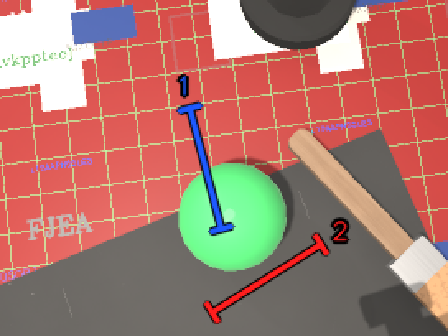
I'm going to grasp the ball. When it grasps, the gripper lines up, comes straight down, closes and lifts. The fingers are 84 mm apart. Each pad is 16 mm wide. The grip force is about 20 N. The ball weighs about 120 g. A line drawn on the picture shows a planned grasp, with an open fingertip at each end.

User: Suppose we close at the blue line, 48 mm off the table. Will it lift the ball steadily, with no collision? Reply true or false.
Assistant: false
